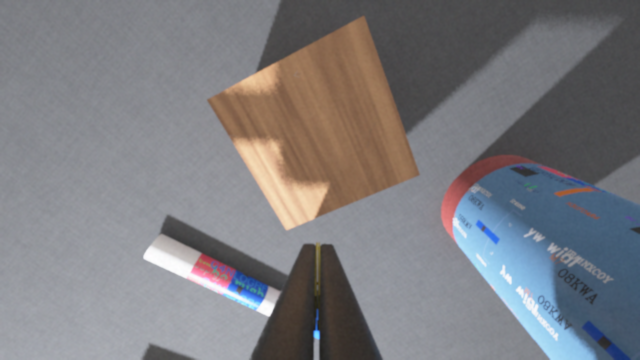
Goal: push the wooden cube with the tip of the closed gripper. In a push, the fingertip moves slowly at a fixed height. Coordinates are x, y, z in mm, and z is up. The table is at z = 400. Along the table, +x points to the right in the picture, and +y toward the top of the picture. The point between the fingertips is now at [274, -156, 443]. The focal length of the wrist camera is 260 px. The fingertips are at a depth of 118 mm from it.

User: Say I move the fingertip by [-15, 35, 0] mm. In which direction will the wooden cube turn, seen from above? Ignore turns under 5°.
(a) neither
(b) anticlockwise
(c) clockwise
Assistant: c
